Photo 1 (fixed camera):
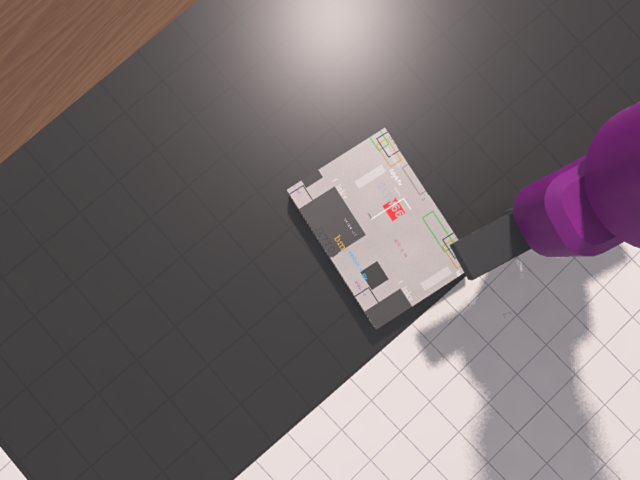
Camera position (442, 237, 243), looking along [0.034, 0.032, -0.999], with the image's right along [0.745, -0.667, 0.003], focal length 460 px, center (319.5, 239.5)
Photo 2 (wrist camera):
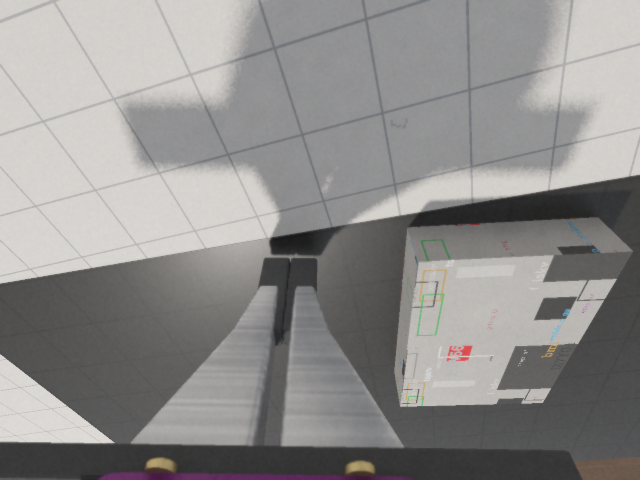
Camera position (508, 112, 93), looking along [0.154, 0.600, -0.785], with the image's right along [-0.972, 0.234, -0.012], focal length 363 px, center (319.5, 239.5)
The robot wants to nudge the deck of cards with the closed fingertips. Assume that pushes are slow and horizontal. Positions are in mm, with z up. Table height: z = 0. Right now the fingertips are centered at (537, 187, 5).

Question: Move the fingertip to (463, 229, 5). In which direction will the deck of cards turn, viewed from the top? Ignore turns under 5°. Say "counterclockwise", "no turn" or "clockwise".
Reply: clockwise

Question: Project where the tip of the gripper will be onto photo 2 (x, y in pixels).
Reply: (517, 314)
